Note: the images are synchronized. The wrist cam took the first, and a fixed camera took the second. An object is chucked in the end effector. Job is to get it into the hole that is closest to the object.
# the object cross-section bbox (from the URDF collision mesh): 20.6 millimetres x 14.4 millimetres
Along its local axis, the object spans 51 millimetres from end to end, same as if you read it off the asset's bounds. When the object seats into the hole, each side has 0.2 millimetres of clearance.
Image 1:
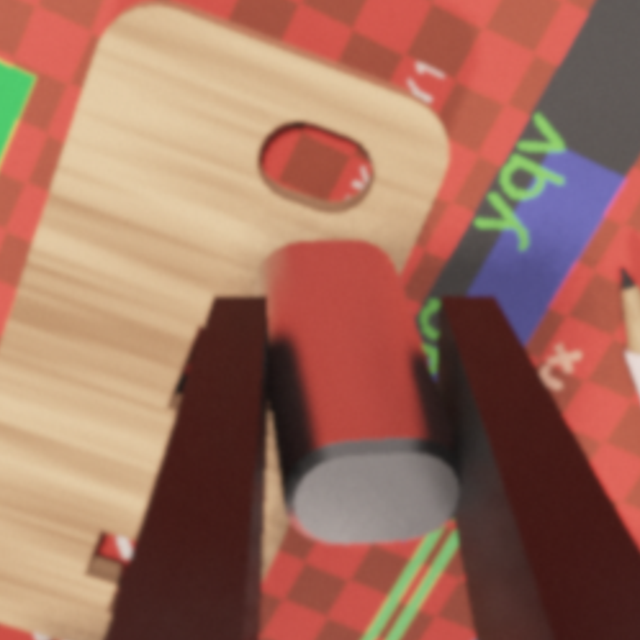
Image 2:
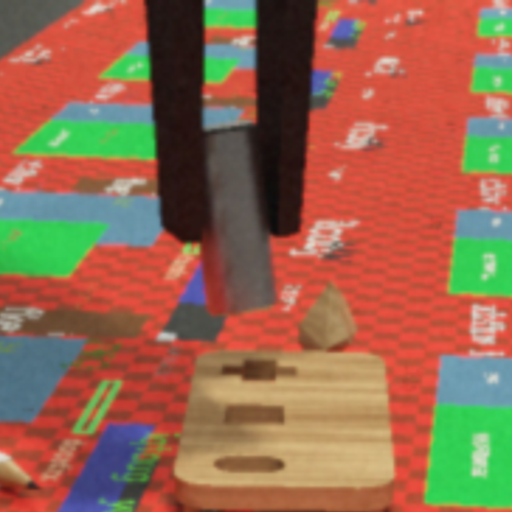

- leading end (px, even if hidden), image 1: x=324, y=280
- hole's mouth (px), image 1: x=316, y=167
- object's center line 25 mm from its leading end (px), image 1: x=347, y=373
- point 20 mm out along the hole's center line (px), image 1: x=317, y=203
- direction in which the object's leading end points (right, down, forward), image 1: [-0.09, -0.49, 0.87]
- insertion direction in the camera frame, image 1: [0.00, -0.38, 0.93]
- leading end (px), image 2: x=243, y=309
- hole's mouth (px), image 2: x=249, y=464
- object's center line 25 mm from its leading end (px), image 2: x=232, y=220
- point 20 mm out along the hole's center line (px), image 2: x=249, y=398
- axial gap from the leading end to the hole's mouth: 45.2 mm
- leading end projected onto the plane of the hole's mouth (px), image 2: x=243, y=460
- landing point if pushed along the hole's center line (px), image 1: x=320, y=187
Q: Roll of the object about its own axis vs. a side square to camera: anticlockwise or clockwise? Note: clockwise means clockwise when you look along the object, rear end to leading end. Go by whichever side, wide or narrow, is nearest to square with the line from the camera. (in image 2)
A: anticlockwise
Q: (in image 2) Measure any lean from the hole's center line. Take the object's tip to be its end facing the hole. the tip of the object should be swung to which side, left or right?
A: left
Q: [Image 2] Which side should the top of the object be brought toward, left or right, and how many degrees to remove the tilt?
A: Right, 7.4°
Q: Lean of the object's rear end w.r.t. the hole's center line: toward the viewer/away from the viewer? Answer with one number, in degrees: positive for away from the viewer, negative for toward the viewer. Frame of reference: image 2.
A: +4.8
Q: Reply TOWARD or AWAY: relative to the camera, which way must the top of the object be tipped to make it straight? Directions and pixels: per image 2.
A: TOWARD
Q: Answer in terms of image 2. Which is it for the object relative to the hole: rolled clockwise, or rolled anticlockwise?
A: anticlockwise
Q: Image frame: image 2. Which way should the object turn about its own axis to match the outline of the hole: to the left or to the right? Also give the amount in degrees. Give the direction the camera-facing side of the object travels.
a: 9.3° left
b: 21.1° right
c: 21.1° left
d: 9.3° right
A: c
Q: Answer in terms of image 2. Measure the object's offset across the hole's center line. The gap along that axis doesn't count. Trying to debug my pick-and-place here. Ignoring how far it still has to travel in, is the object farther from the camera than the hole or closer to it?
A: Farther
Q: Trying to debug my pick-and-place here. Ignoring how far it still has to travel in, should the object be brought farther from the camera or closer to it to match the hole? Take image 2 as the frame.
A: Closer
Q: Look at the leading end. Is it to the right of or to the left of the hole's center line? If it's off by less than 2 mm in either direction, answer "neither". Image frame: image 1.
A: neither
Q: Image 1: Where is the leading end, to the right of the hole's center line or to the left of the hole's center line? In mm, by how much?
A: 0.5 mm right
